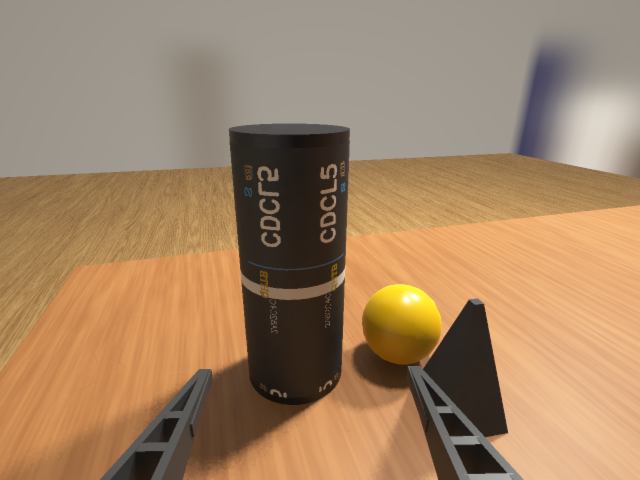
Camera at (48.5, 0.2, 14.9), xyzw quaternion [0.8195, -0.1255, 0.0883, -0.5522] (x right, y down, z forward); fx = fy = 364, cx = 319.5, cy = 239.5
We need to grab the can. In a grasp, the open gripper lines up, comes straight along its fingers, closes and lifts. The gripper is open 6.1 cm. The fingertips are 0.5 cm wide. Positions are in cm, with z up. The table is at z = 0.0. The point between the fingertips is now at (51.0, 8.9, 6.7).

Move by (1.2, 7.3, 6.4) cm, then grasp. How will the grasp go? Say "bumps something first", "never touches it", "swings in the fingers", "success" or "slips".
success

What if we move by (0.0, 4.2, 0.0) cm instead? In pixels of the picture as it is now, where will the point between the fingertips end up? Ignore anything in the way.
(281, 304)

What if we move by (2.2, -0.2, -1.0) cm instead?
(375, 387)

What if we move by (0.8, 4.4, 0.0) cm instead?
(299, 299)

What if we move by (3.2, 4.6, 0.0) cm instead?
(349, 288)

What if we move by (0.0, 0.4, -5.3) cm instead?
(307, 476)

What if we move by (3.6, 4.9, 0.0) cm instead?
(355, 284)

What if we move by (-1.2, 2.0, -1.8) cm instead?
(265, 381)
